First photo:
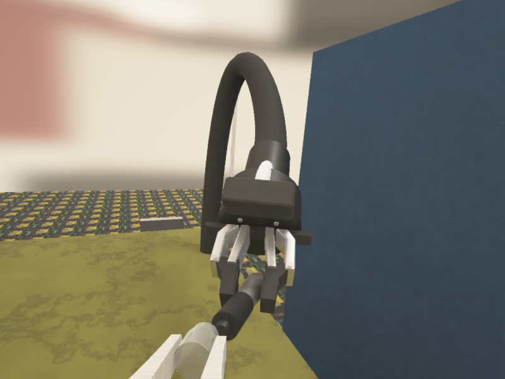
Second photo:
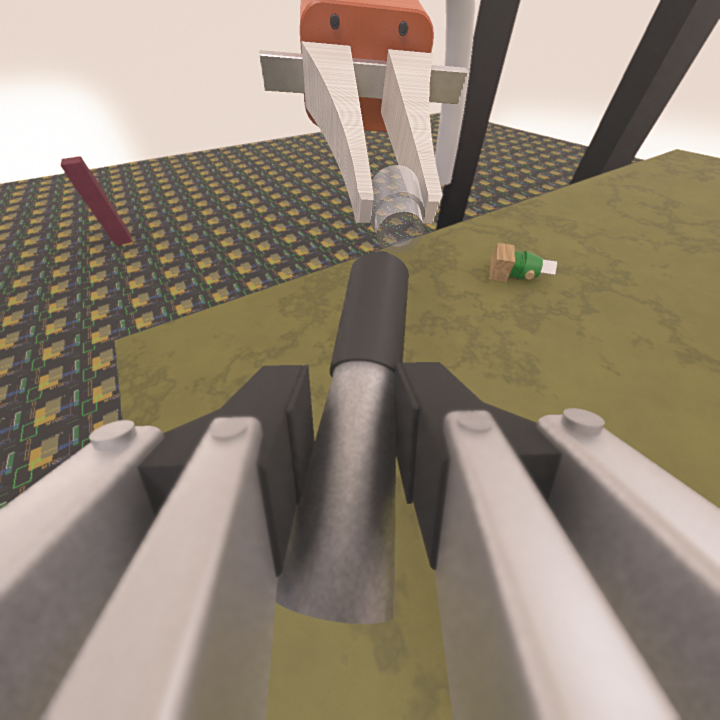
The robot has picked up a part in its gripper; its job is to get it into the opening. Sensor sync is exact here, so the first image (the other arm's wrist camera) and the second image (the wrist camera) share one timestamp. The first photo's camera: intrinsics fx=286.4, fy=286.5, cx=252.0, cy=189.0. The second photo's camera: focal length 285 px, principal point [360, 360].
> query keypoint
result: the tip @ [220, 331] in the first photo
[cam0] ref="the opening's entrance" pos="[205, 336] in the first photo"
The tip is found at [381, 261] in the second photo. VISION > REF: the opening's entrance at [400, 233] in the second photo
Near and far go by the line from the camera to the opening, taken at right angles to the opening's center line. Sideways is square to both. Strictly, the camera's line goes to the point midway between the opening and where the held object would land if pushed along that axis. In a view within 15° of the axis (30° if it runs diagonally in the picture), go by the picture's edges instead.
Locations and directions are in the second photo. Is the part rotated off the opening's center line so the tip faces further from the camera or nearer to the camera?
Further
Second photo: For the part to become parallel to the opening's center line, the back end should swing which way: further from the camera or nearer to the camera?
Further
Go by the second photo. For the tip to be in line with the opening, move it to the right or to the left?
Right
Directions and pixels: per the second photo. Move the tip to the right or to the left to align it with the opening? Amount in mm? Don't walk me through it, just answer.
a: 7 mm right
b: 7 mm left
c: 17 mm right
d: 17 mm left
a
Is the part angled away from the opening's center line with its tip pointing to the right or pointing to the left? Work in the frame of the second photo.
Right
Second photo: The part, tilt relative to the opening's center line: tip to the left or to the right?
Right
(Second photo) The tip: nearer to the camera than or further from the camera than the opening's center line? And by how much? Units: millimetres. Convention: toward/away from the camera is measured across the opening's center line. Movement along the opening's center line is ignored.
0 mm
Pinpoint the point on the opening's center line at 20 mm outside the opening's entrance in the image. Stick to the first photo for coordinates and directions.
[213, 320]
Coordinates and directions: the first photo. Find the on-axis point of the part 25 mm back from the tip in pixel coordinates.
[234, 314]
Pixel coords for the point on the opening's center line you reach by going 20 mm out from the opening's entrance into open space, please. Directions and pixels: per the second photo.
[406, 276]
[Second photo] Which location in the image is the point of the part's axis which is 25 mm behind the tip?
[372, 321]
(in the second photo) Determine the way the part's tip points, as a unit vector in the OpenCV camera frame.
[0.13, -0.86, 0.49]
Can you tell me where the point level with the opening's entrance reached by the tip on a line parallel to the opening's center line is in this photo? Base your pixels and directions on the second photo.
[379, 238]
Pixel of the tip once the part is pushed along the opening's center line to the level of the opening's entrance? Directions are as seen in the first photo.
[216, 341]
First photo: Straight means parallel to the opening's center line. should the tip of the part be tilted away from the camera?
no
